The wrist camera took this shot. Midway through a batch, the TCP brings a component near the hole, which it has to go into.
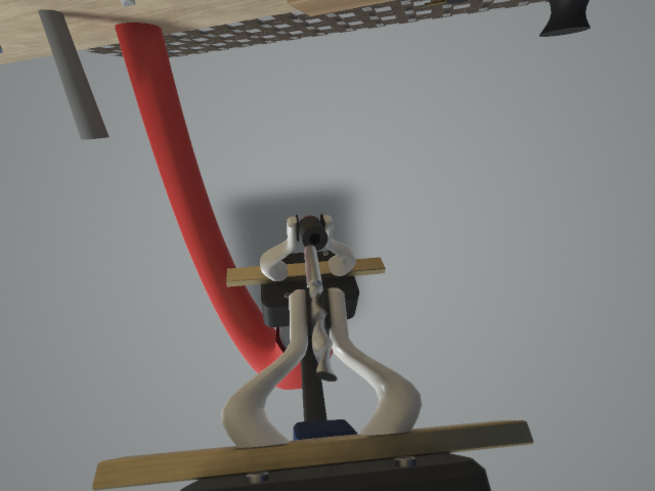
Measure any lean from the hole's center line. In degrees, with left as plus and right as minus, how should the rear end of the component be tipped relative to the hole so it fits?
-5°

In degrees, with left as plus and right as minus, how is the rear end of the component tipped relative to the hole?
+5°

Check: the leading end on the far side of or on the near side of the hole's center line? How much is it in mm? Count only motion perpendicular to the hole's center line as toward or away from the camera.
Near side, 7 mm

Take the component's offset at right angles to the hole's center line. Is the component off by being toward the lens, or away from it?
Toward the lens, 7 mm.
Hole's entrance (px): [315, 239]
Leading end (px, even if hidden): [310, 250]
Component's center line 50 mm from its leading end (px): [317, 305]
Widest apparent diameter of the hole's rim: 12 px
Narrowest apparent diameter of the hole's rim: 11 px
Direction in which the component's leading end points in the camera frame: [-0.10, -0.38, 0.92]
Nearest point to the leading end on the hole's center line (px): [323, 258]
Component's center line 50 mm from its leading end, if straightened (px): [329, 304]
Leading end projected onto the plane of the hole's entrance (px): [303, 232]
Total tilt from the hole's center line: 5 degrees
